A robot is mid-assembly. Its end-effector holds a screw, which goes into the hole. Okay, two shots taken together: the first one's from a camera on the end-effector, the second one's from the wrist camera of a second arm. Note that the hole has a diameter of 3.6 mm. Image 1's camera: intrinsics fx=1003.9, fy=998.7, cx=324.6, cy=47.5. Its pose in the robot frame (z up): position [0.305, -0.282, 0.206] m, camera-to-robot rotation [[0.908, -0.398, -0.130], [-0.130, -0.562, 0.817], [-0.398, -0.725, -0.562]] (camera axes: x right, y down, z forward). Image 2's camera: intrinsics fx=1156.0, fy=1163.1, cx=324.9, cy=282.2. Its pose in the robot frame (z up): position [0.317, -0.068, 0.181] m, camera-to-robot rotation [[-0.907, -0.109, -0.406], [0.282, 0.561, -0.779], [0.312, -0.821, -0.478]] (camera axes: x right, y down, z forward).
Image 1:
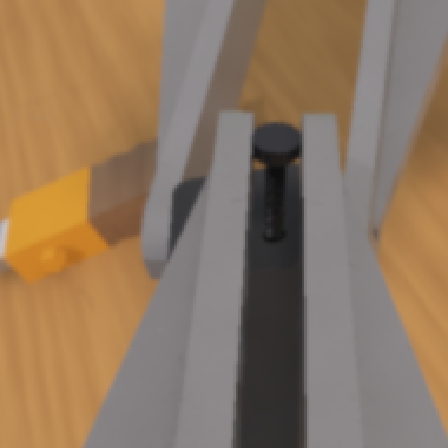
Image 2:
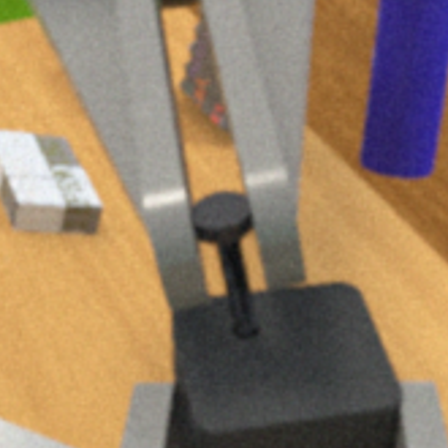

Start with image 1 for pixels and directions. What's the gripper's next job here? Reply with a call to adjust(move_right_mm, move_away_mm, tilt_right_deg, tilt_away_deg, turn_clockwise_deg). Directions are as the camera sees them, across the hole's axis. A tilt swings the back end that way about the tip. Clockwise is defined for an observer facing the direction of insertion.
adjust(0.0, 0.0, -9, 2, 0)
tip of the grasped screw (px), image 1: (274, 232)
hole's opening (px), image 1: (274, 234)
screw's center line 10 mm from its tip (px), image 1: (275, 179)
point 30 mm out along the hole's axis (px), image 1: (239, 63)
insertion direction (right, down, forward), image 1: [0.12, 0.84, 0.52]
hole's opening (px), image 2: (246, 328)
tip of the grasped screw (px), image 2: (246, 326)
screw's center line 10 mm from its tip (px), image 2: (232, 261)
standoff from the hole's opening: 0.4 mm
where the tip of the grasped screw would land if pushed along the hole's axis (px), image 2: (246, 328)
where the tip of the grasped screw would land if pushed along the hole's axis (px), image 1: (274, 234)
